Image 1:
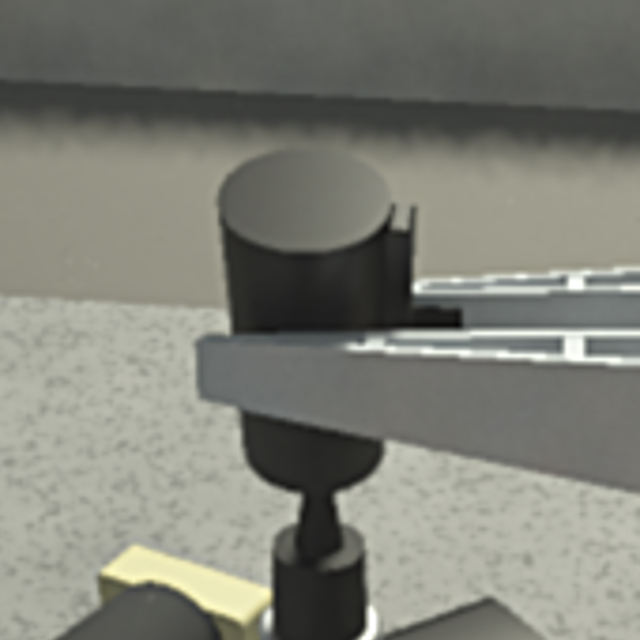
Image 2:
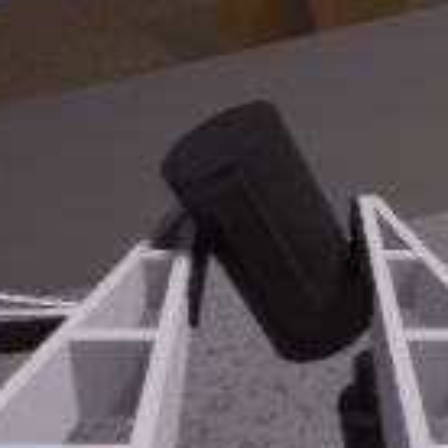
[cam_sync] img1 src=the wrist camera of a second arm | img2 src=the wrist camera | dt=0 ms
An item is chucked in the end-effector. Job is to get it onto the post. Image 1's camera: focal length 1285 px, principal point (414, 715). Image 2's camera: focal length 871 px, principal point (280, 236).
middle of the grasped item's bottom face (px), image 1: (314, 446)
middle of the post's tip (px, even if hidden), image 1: (318, 487)
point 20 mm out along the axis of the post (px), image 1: (316, 331)
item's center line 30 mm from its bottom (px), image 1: (305, 215)
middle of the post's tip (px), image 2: (367, 357)
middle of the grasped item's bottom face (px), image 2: (325, 320)
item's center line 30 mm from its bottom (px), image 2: (225, 152)
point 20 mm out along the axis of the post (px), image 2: (344, 243)
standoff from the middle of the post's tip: 8.2 mm
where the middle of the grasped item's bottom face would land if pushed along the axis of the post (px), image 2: (335, 365)
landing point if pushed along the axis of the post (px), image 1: (315, 507)
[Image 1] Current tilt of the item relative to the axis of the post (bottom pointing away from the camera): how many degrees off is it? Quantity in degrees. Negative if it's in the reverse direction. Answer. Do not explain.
+15
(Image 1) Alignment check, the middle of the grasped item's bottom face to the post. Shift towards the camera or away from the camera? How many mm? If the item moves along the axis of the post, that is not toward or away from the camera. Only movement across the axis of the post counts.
away, 4.8 mm
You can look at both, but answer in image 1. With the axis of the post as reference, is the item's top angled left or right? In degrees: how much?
left, 1°
